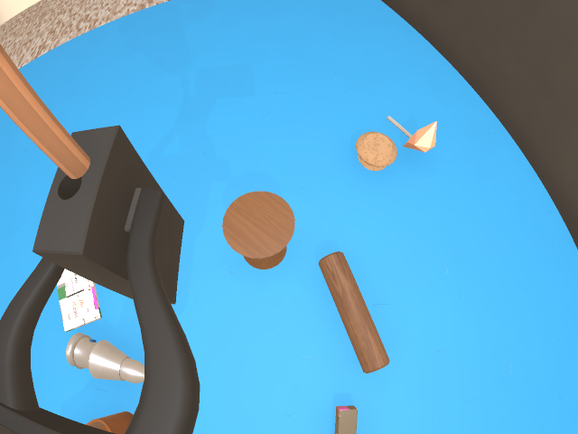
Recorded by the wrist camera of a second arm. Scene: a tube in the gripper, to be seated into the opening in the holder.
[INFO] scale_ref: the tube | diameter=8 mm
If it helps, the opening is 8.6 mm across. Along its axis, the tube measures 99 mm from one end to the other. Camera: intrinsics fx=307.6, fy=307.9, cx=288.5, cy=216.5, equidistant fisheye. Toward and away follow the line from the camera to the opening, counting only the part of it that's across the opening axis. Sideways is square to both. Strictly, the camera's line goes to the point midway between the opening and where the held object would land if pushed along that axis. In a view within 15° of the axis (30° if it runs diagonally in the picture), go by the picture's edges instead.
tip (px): [78, 166]
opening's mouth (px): [69, 185]
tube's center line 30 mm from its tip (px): [14, 94]
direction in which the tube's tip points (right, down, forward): [-0.01, 0.39, 0.92]
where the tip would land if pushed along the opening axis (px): [79, 167]
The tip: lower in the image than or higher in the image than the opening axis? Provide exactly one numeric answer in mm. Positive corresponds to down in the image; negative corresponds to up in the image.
-5.6
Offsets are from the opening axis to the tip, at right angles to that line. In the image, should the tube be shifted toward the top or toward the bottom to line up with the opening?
Toward the bottom
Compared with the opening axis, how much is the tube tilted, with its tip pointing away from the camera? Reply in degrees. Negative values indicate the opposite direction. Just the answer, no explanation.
+1
